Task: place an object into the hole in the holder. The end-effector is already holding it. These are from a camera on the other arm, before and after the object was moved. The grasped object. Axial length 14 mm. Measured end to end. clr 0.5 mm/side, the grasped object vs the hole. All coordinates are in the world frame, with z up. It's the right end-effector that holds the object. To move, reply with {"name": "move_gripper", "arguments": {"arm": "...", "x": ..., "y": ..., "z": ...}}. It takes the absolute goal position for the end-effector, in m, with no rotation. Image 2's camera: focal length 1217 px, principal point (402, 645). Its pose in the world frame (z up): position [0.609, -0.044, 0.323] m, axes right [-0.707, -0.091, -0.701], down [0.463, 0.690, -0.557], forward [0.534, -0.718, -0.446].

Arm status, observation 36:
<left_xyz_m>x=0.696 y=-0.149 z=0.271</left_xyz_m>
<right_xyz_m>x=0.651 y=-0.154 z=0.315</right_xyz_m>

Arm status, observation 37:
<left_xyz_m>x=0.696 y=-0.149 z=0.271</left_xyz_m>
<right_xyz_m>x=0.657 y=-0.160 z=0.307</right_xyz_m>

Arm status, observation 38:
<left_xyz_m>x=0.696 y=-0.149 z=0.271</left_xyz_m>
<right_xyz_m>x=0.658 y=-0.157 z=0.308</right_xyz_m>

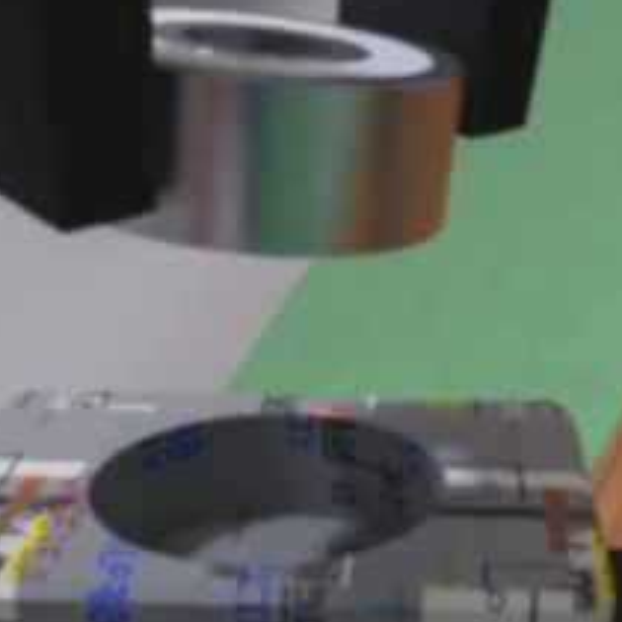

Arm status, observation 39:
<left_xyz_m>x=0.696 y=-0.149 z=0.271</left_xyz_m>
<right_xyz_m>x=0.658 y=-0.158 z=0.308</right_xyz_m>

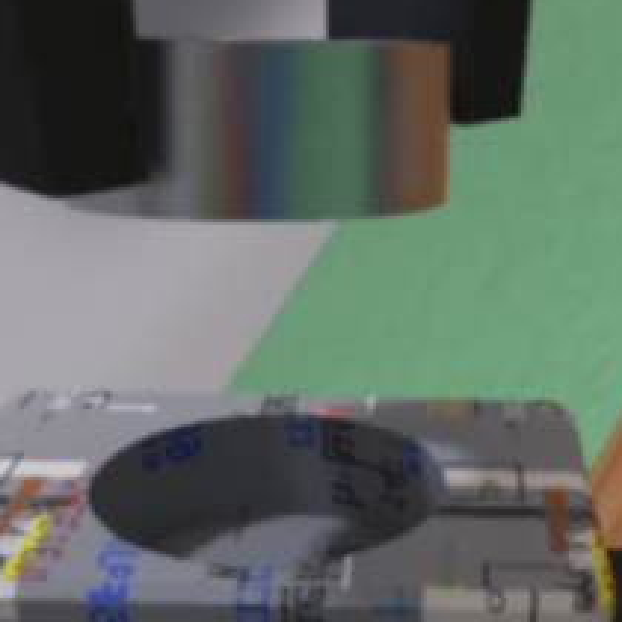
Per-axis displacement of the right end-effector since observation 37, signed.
x=0.001 y=0.002 z=0.001
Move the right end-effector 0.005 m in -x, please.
{"name": "move_gripper", "arguments": {"arm": "right", "x": 0.653, "y": -0.158, "z": 0.308}}
